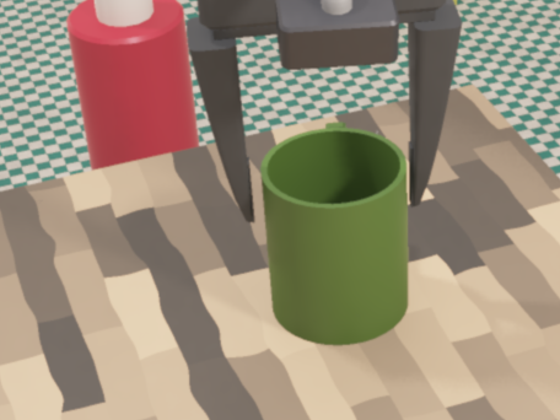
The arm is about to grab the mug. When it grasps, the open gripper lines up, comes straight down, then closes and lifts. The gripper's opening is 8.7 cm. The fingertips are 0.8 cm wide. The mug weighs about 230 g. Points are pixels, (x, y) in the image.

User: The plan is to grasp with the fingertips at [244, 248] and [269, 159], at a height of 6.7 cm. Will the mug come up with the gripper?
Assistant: No
